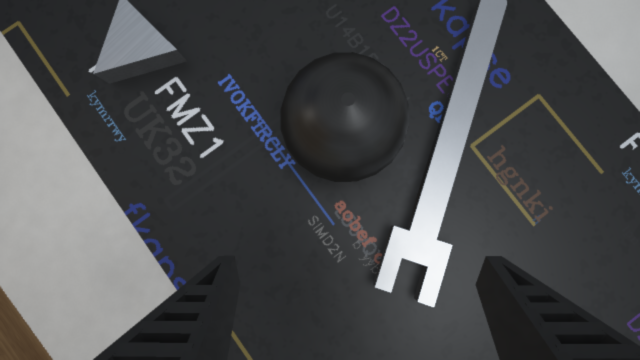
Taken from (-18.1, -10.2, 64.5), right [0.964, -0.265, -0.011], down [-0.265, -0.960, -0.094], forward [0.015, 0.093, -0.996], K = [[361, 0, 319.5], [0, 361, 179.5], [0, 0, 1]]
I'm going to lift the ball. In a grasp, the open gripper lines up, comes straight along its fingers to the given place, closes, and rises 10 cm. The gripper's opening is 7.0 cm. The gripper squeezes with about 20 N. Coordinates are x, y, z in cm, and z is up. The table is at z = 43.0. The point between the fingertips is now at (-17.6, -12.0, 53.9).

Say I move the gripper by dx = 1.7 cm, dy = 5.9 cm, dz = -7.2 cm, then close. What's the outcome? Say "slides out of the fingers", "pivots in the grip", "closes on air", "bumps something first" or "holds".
holds

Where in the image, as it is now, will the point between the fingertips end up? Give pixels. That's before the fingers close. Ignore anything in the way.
(344, 123)

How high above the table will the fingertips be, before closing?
3.7 cm
